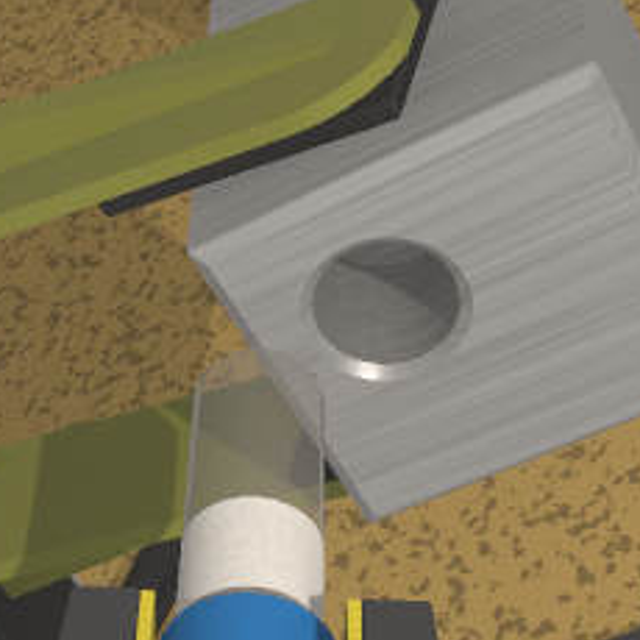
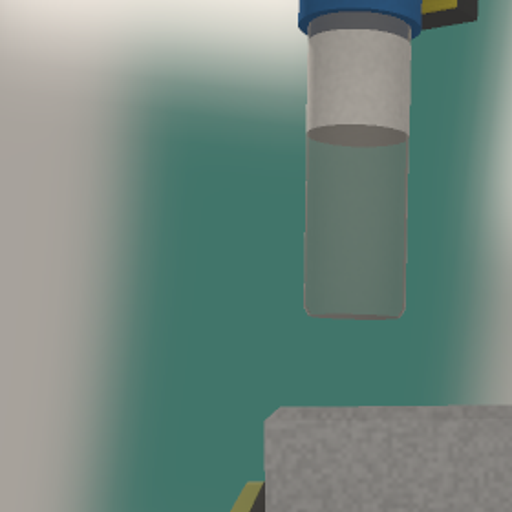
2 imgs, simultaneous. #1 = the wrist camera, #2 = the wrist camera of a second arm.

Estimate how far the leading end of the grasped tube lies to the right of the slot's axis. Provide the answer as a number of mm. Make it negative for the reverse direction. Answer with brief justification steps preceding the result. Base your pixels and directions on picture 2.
Leading end at [354, 316], slot at [389, 406]
Gap along the axis ≈ 10.2 mm
Pushed straight in, it lands at [355, 406]
Its miss has a component of 34.3 px to the left
Scale that way ≈ 8.4 px/mm
Offset = 34.3 / 8.4 = 4.1 mm
Answer: -4.1
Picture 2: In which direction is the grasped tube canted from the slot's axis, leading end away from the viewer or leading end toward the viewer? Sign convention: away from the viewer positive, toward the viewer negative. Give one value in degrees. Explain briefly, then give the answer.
Leading end at [354, 316]
30 mm back along its center line: [359, 51]
If it were straight, that would be at [351, 53]
The difference has a component of 1.8 px toward the viewer
At about 2.79 px/mm, that's 1.8 / 2.79 = 0.6 mm
Its tail end leans asin(0.6 / 30) = 1° that way, so its leading end points away from the viewer
Answer: 1
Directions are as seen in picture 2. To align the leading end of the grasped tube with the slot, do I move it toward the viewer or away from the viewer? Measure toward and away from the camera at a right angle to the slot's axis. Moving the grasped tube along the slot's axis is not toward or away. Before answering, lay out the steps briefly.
Picture 2: leading end at [354, 316], slot at [389, 406]
Picture 1: leading end at [258, 394], slot at [386, 310]
Let g be the gap along the axis, d the offset away from picture 2's camera, and s the offset to the right in picture 2
s ≈ -4.1 mm
In picture 2 it looks 10.2 mm out along the axis: 1.0 g = 10.2
In picture 1 it looks -11.7 mm across the axis (right is positive): 0.89 d + 0.46 s = -11.7
Solving: g = 10.2 mm, d = -11.0 mm
Answer: away
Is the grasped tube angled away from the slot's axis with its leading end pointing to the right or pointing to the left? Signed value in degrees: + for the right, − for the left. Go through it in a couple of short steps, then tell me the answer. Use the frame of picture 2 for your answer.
Leading end at [354, 316]
30 mm back along its center line: [359, 51]
If it were straight, that would be at [351, 53]
The difference has a component of 7.9 px to the right
At about 8.81 px/mm, that's 7.9 / 8.81 = 0.9 mm
Its tail end leans asin(0.9 / 30) = 2° that way, so its leading end points to the left
Answer: -2
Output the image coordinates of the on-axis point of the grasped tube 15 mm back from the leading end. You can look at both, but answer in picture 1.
[254, 505]
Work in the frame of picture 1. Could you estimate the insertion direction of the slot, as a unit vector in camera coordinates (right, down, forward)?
[0.07, -0.60, 0.80]
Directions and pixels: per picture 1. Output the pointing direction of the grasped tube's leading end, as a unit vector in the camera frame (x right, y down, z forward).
[0.07, -0.63, 0.77]
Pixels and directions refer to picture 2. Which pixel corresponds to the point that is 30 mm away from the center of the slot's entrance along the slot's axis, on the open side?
[387, 164]
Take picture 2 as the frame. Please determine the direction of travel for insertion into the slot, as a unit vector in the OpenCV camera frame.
[0.01, 1.00, 0.01]
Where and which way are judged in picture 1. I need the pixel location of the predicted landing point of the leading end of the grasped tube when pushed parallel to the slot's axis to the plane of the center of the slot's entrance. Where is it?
[261, 330]
